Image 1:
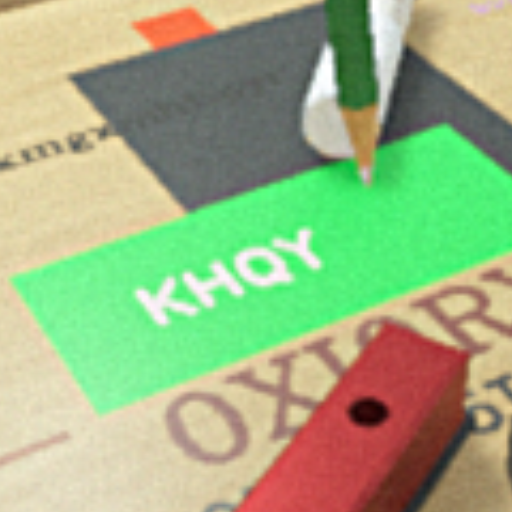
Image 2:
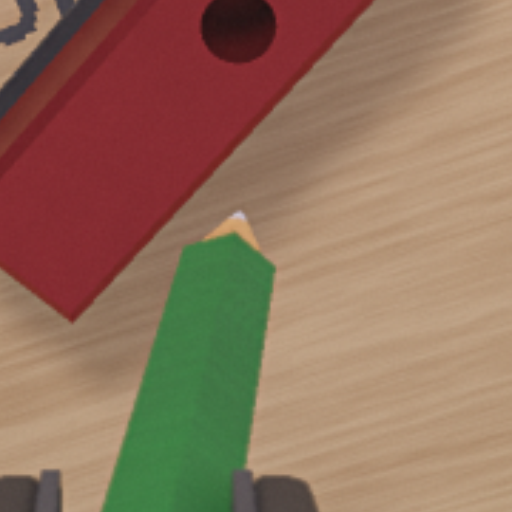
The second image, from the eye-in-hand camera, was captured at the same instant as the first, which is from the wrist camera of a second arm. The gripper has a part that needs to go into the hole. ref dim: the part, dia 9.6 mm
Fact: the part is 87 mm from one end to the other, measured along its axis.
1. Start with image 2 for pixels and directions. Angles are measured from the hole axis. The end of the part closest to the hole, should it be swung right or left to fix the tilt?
It should be swung left.
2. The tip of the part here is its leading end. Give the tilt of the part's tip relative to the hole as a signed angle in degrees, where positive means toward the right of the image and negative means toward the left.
+5°
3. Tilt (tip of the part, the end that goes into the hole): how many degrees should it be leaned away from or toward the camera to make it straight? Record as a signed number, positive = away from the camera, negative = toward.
-5°
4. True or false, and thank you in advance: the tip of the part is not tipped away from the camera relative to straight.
False
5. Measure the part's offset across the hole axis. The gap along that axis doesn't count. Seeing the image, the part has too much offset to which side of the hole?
The left
